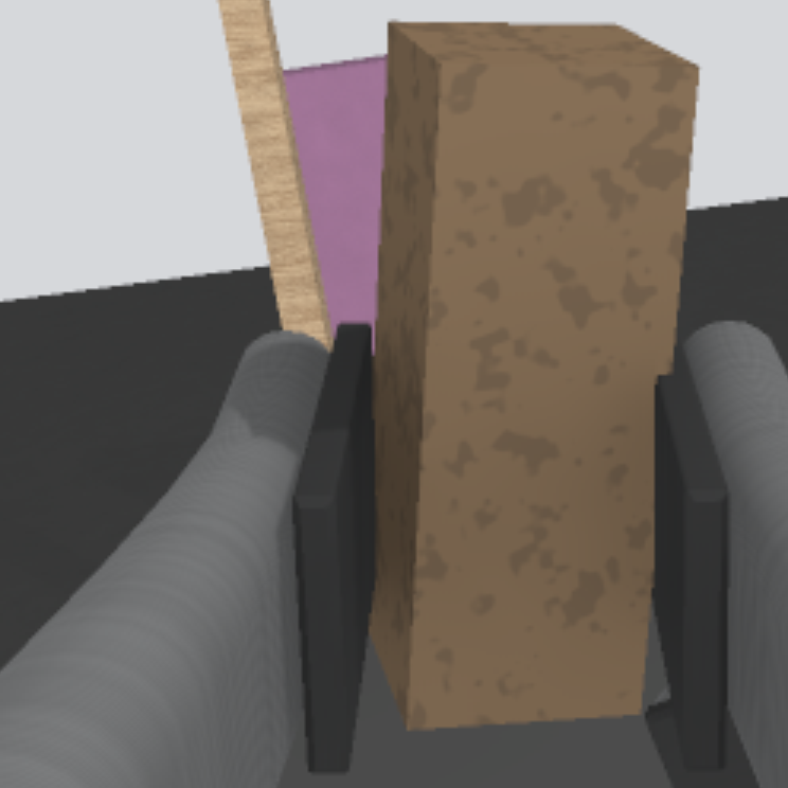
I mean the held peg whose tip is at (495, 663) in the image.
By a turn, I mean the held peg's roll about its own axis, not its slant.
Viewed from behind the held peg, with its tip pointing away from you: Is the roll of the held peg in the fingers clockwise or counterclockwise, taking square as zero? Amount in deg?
Counterclockwise, 14°
